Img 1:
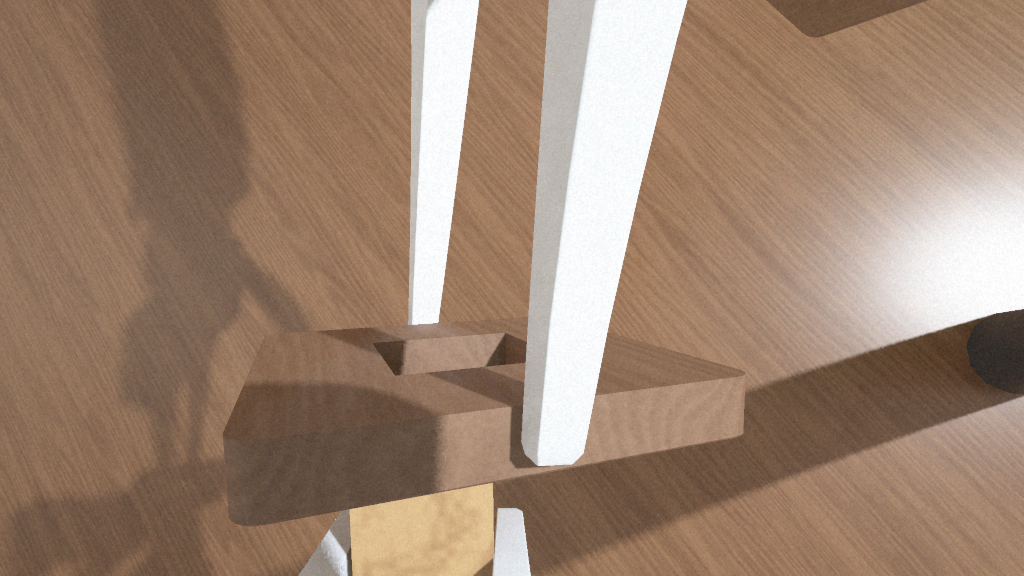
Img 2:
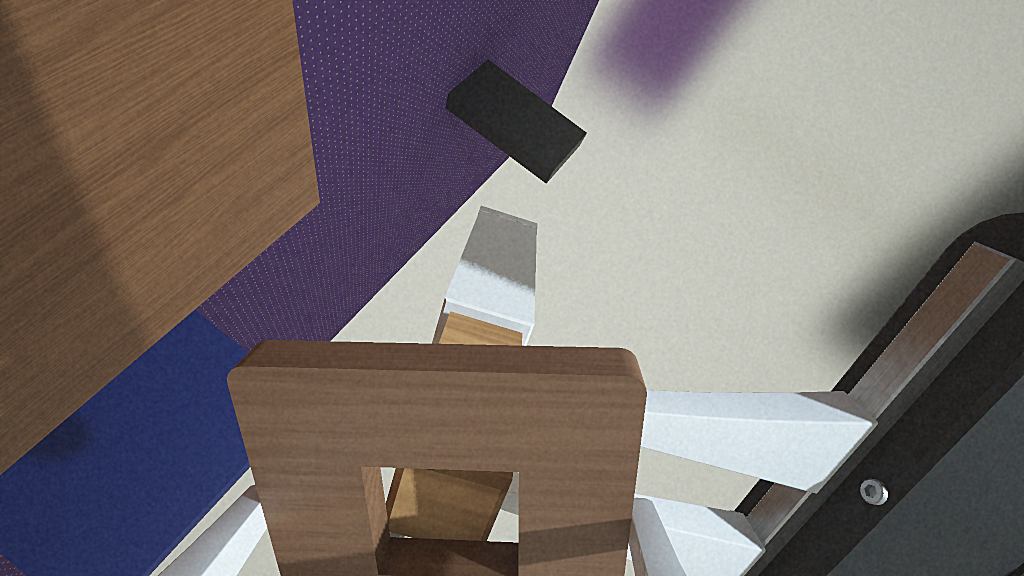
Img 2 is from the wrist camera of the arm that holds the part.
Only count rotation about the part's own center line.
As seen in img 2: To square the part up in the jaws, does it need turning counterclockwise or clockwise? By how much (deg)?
0 deg

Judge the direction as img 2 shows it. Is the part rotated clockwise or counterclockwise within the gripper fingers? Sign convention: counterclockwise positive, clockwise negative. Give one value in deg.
0
